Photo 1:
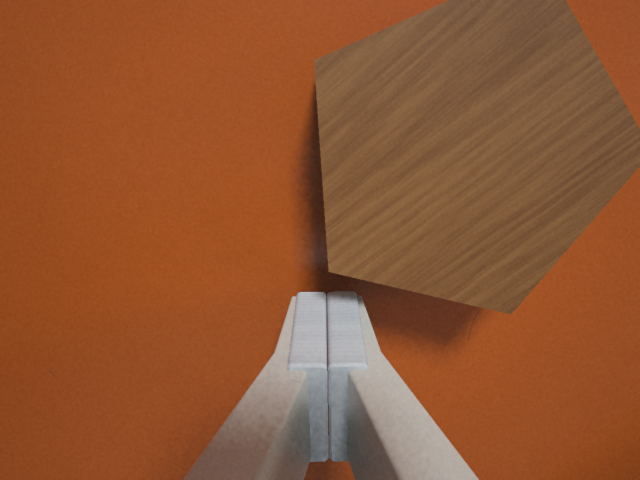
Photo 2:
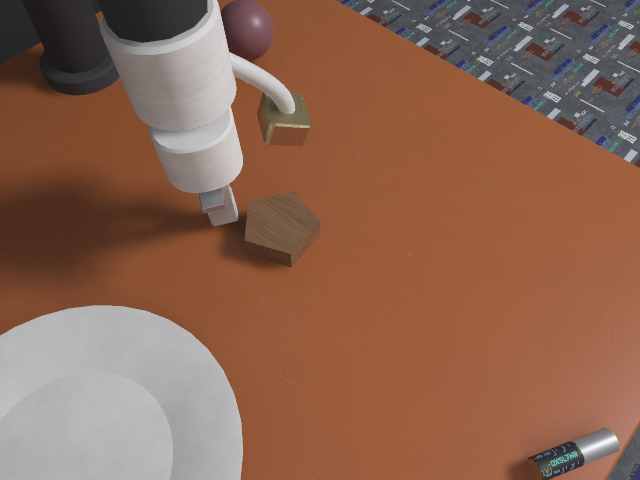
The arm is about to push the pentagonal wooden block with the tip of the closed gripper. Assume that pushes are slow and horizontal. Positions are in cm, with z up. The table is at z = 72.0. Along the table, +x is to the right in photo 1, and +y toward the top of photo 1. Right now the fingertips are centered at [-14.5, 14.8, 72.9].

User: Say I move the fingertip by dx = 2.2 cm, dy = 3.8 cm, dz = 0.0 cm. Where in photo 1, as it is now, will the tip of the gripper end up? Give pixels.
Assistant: [417, 198]

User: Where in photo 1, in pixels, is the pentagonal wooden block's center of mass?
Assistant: [450, 158]

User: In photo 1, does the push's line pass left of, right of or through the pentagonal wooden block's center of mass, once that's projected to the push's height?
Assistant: Through it

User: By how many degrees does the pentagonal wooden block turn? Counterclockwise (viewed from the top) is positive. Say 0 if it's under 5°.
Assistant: 0

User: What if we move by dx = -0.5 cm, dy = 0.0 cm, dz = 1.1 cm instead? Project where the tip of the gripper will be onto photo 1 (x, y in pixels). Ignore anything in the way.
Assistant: [306, 354]
